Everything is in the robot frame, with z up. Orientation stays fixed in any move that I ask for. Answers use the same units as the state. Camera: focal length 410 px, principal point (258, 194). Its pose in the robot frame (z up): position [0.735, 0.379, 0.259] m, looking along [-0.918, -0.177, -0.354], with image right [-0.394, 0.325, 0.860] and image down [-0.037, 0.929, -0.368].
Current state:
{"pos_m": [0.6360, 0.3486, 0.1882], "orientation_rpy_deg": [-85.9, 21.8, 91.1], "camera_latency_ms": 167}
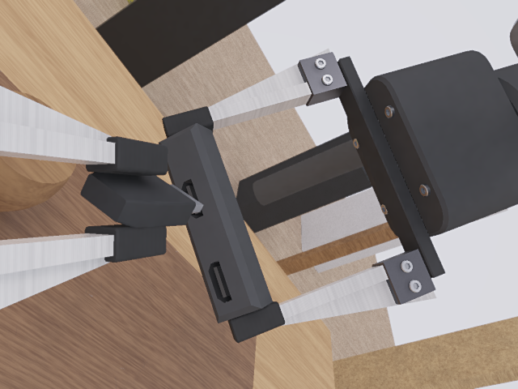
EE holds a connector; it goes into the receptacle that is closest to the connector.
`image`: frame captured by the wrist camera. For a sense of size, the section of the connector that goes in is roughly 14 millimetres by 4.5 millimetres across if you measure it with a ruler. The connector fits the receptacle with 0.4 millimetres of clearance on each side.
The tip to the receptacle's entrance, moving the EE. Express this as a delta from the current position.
[-0.0114, -0.0024, -0.0046]
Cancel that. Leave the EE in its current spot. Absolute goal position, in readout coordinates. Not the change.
[0.6360, 0.3486, 0.1882]
